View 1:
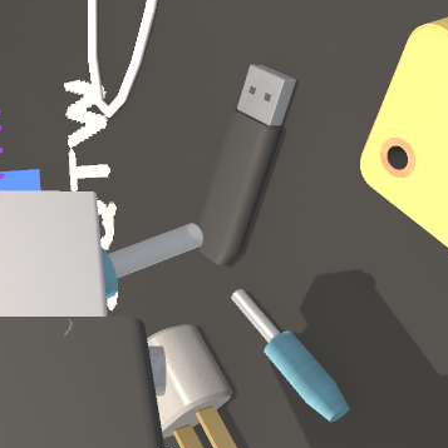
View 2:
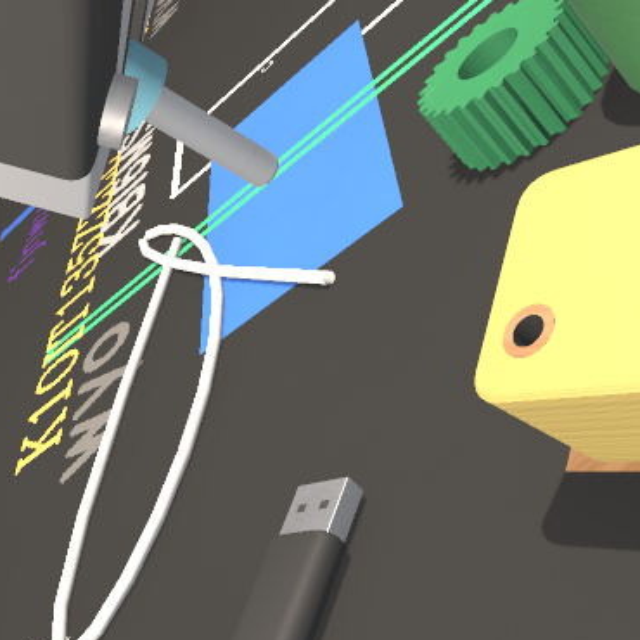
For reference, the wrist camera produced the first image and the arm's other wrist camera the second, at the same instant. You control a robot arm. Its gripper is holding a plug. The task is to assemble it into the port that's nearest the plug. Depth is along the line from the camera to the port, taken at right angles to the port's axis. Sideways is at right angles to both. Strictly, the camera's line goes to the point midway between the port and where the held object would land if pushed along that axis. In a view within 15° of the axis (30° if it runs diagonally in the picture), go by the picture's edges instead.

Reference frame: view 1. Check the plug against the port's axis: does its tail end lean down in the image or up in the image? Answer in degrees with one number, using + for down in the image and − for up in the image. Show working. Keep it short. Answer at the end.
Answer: Tip at x=198, y=233
10 mm back along its center line: x=146, y=253
If it were straight, that would be at x=146, y=253
The difference has a component of 0.1 px up in the image
At about 6.41 px/mm, that's 0.1 / 6.41 = 0.0 mm
Its tail end leans asin(0.0 / 10) = 0° that way
Final answer: 0
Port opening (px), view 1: x=397, y=157
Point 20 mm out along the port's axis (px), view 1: x=315, y=189
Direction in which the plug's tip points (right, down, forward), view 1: [0.88, -0.31, 0.37]
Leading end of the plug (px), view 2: x=269, y=173
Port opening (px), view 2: x=528, y=330
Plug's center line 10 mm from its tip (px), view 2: x=200, y=131
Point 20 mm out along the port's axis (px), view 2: x=422, y=267
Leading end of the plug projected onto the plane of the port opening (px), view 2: x=529, y=329
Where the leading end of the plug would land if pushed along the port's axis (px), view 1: x=398, y=157
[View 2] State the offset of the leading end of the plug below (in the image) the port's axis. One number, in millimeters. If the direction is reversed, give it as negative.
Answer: -0.3
